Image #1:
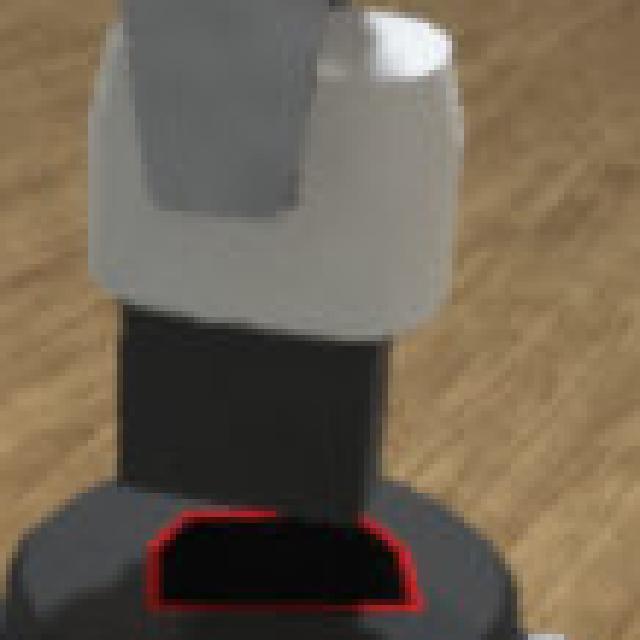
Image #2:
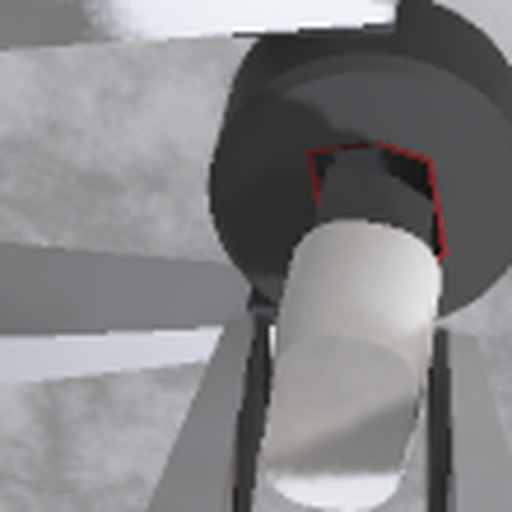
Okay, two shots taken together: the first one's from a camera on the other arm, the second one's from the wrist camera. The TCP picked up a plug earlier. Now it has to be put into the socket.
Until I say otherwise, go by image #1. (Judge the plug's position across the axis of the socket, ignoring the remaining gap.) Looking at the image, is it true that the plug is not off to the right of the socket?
Yes

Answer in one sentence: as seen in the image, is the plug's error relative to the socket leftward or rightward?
Its error is leftward.

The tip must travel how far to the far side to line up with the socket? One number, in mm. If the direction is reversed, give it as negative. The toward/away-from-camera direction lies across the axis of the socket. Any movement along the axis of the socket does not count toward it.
0.5

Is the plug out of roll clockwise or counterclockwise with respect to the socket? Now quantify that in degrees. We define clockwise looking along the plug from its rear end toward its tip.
Clockwise, 18°

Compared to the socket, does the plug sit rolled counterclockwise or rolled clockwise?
Clockwise

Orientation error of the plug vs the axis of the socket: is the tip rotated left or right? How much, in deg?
0°

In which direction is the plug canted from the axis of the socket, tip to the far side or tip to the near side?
Far side

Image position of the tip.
(258, 465)

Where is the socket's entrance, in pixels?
(279, 559)

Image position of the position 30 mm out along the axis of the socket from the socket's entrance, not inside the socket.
(300, 169)

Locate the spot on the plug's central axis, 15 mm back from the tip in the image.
(268, 274)

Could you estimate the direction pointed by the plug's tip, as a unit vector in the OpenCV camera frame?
[-0.02, 0.89, 0.45]

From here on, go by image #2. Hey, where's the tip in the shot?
(371, 238)

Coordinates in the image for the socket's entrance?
(380, 214)

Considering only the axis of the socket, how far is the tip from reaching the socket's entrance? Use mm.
7.9 mm

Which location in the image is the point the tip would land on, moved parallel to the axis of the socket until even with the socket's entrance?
(374, 200)

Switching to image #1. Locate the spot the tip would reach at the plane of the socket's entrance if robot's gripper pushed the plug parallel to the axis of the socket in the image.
(253, 562)

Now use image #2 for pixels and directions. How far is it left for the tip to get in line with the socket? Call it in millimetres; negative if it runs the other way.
-0.8
